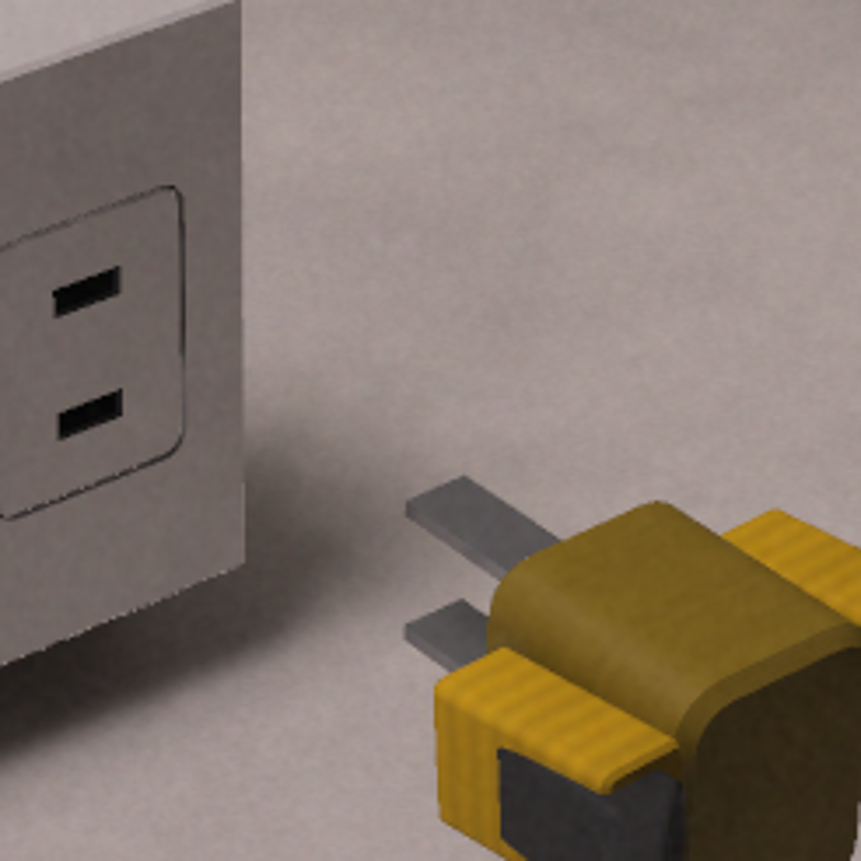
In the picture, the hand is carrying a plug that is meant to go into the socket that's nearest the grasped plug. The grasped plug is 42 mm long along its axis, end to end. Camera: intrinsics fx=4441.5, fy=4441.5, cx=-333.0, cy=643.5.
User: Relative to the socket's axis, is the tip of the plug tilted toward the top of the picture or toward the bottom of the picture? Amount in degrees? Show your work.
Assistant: Tip at (431, 555)
30 mm back along its center line: (672, 724)
If it were straight, that would be at (686, 698)
The difference has a component of 29.3 px toward the bottom of the picture
At about 12.64 px/mm, that's 29.3 / 12.64 = 2.3 mm
Its rear end leans asin(2.3 / 30) = 4° that way, so its tip points toward the top of the picture
Answer: Up, 4°
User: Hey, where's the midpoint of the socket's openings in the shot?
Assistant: (88, 354)
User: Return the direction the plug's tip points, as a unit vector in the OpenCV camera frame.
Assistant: [-0.52, -0.46, 0.72]
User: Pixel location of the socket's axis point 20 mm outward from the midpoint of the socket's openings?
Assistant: (228, 431)
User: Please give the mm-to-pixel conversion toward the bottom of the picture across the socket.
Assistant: 10.9
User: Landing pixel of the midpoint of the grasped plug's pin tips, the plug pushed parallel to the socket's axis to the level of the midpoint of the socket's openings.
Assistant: (86, 362)
